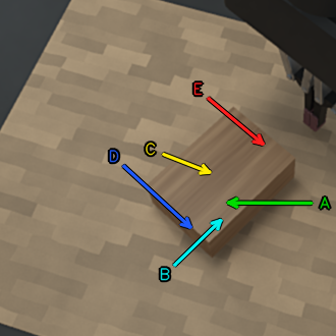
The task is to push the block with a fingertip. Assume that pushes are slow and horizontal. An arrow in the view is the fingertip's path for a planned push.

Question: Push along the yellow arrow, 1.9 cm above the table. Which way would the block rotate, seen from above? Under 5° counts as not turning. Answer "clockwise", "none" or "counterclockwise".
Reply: none
